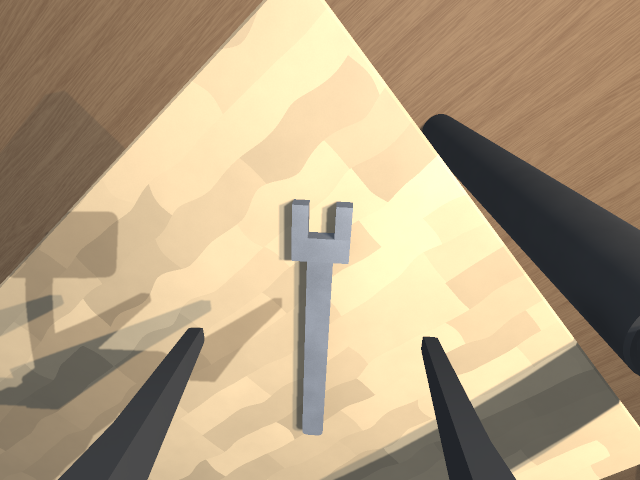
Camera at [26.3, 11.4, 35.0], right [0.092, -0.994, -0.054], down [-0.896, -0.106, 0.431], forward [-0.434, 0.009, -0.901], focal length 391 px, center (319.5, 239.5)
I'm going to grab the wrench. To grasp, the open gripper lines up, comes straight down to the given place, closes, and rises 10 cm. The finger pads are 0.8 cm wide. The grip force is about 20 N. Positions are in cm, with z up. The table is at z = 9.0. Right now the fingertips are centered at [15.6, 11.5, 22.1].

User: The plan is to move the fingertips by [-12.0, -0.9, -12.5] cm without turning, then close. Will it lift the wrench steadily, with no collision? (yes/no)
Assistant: yes

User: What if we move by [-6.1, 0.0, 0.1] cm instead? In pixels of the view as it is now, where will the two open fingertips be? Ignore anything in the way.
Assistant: [207, 434] and [395, 443]

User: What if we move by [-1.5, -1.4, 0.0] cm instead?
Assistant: [235, 363] and [446, 372]
